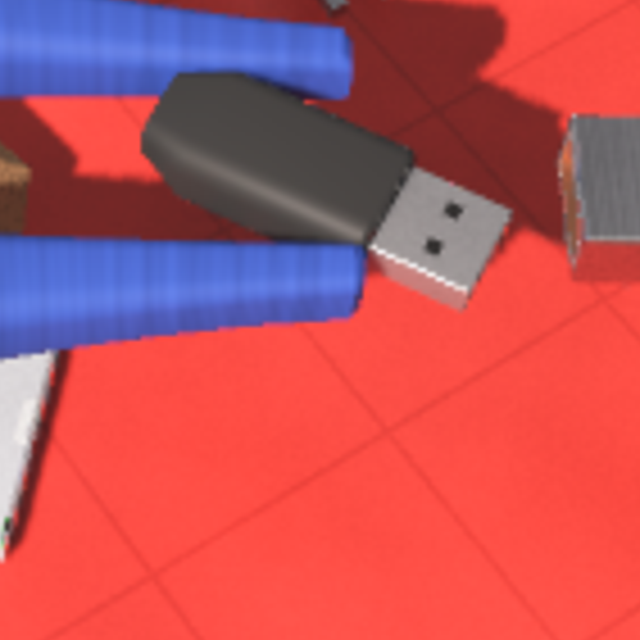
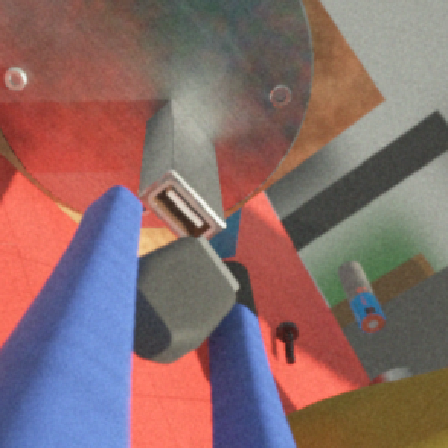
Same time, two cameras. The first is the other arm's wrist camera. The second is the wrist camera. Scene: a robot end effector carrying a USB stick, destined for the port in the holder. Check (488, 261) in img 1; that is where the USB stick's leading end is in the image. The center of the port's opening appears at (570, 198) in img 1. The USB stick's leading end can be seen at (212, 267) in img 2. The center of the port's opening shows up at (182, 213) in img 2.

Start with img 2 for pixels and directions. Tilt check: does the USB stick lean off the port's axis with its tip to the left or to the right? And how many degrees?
16° right
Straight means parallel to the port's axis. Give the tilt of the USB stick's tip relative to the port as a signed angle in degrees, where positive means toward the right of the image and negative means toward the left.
+16°
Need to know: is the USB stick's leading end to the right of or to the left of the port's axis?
Right
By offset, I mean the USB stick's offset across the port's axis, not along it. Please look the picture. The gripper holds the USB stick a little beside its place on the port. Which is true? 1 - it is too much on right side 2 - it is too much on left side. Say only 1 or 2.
1
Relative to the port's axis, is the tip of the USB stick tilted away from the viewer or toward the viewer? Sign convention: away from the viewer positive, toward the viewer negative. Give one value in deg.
+23
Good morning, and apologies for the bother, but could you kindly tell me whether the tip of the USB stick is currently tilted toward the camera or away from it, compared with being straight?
Away
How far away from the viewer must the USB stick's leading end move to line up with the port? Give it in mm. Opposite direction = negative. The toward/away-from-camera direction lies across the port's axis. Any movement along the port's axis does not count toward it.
-7
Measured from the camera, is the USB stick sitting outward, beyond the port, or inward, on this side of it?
Outward
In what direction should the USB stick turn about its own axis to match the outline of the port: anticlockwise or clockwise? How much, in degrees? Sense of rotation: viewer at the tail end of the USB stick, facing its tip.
0°
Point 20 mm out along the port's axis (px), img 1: (388, 194)
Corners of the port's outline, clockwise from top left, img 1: (568, 137), (580, 234), (571, 258), (560, 163)
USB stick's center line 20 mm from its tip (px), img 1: (321, 185)
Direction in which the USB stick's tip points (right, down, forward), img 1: [0.89, 0.41, -0.22]
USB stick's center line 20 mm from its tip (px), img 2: (182, 289)
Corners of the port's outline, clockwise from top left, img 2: (151, 199), (170, 183), (212, 227), (193, 241)
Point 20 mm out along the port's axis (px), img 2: (183, 268)
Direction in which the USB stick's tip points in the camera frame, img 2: [0.29, -0.22, 0.93]
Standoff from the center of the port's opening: 10 mm
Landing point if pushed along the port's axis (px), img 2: (210, 241)
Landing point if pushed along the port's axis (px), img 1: (578, 263)
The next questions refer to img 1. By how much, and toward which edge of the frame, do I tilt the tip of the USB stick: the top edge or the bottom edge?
24° toward the top edge
